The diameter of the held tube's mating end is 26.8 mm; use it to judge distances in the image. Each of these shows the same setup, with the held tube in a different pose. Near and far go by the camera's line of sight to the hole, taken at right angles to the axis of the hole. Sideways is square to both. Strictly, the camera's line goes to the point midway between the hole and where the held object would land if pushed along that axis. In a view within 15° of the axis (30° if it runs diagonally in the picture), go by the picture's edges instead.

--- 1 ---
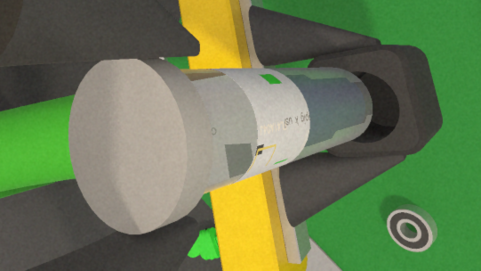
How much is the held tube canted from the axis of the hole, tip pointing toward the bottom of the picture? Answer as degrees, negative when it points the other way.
3

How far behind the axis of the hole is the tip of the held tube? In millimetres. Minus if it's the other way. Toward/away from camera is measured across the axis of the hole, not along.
2.2

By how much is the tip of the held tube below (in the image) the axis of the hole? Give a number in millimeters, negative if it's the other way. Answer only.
-3.9

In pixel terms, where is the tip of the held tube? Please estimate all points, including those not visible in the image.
(333, 104)

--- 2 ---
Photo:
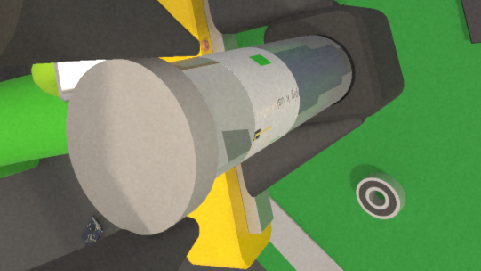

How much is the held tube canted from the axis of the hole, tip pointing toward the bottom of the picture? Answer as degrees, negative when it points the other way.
-3

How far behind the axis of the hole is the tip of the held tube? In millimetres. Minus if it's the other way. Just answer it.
-0.3

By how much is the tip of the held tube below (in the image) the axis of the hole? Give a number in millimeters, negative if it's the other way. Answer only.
-0.2

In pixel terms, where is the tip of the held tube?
(314, 70)

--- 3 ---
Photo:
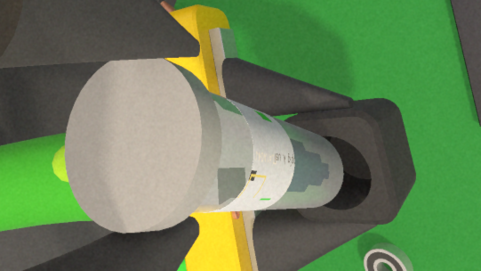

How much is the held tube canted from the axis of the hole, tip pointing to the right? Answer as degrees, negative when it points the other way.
-1

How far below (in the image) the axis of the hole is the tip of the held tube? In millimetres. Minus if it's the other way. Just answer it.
-3.8

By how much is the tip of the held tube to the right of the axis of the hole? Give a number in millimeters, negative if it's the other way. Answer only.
-5.3

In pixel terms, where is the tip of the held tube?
(305, 168)

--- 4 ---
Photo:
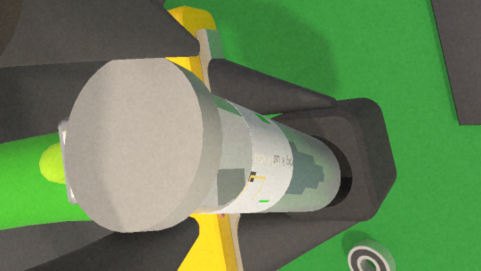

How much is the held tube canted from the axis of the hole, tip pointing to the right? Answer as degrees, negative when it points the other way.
0

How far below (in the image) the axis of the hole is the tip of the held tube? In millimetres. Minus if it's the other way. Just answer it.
-2.8

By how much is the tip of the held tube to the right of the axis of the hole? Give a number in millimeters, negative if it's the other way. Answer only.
-0.1

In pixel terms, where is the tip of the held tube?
(302, 172)

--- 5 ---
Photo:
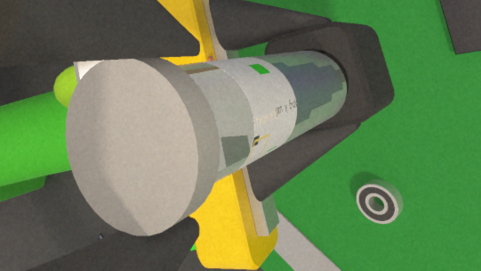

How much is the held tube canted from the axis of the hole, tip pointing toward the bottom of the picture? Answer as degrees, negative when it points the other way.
-1

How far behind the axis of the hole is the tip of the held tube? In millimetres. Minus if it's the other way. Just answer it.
-4.5

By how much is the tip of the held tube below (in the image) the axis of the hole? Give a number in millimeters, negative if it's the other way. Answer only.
1.2

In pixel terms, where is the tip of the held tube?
(309, 86)

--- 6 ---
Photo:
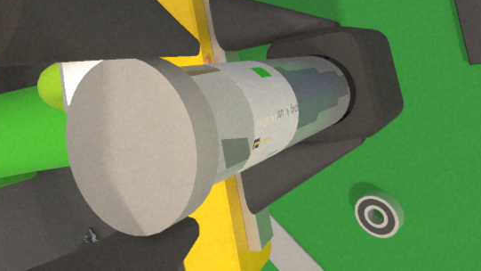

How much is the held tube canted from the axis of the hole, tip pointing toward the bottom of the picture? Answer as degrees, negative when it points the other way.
0

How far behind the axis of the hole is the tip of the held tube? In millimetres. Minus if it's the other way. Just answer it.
0.0

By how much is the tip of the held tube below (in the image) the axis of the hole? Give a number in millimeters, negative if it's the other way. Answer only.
0.0

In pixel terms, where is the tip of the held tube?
(312, 91)

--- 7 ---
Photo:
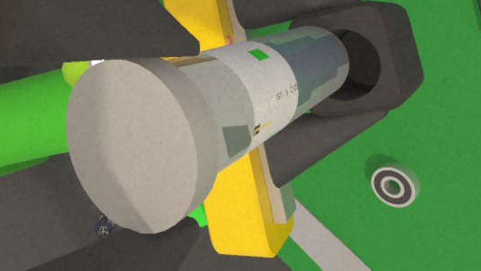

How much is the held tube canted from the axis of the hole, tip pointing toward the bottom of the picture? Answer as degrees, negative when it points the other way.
-3

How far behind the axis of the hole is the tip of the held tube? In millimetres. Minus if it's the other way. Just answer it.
5.8

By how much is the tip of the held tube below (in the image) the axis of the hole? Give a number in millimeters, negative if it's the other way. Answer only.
-4.5

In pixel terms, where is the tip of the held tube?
(311, 61)

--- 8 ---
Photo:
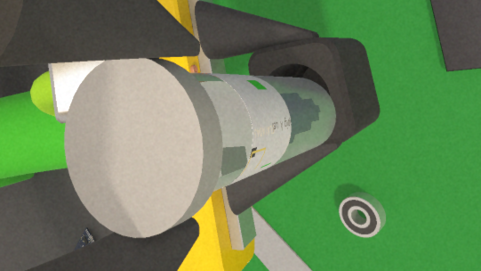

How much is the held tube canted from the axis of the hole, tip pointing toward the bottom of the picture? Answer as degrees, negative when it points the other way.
3

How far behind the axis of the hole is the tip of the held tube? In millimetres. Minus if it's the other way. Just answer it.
-3.2

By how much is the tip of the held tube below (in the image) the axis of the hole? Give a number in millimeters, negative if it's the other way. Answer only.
6.0

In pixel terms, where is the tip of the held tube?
(299, 112)
